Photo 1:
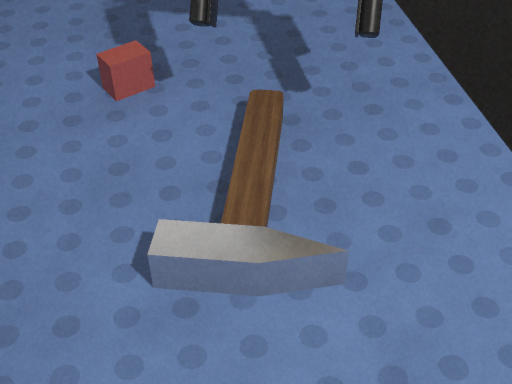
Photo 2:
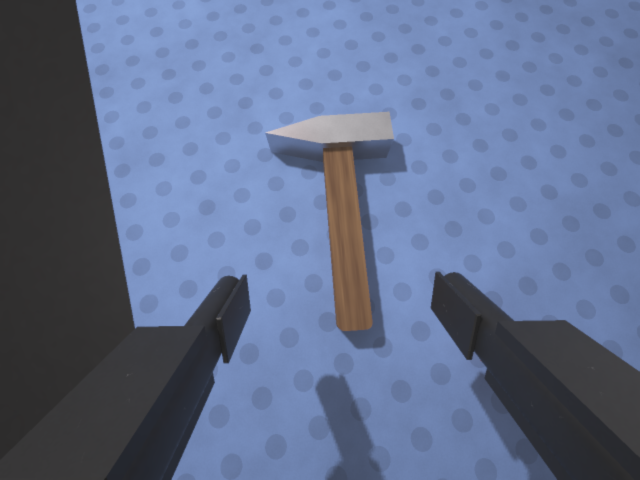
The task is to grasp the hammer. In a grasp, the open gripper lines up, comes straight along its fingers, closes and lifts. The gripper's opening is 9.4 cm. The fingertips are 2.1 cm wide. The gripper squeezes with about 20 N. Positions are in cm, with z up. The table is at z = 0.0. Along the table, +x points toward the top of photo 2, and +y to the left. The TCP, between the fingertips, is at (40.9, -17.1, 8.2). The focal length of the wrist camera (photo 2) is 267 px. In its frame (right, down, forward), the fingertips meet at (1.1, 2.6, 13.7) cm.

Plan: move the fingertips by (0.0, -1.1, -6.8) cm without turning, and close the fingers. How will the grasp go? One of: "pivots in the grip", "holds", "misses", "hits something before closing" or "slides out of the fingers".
pivots in the grip

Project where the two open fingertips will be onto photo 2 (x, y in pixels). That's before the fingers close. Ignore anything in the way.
(287, 300) and (411, 298)

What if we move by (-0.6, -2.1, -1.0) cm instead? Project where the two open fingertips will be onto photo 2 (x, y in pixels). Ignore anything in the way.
(291, 305) and (465, 302)

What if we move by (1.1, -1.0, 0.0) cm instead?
(269, 272) and (449, 269)

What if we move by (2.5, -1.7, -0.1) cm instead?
(284, 246) and (457, 243)

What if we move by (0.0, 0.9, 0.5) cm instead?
(228, 291) and (418, 289)

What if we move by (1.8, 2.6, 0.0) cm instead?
(202, 258) and (379, 255)

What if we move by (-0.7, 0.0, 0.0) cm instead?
(248, 306) and (434, 303)

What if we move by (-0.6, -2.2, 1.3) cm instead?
(288, 303) and (493, 300)

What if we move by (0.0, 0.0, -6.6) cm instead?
(272, 300) and (397, 298)
